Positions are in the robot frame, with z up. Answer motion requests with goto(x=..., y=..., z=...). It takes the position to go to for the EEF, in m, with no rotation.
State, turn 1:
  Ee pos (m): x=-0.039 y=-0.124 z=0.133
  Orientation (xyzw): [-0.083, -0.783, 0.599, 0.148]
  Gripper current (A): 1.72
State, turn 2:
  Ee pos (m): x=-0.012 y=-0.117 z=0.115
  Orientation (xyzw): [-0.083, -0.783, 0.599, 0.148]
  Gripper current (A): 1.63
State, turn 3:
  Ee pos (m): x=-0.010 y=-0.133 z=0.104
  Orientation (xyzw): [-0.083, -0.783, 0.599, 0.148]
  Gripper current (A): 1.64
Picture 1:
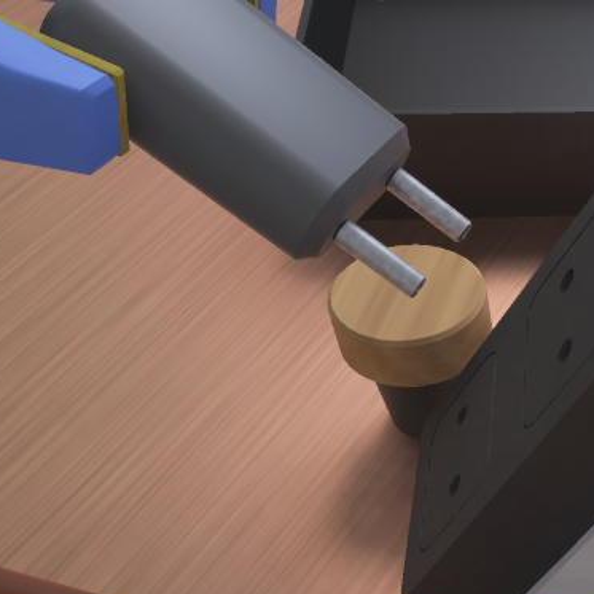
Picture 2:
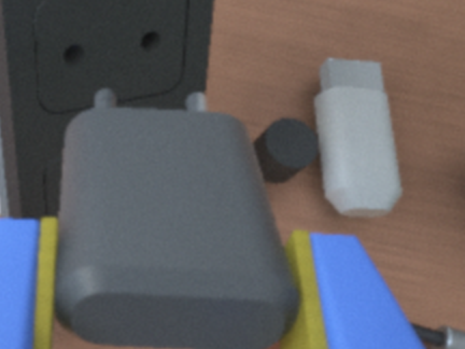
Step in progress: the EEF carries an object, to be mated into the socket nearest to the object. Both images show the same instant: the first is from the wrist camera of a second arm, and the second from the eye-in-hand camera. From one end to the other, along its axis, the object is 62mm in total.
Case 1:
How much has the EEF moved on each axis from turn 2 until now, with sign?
x=0.002 y=-0.016 z=-0.011
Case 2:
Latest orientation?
[-0.083, -0.783, 0.599, 0.148]
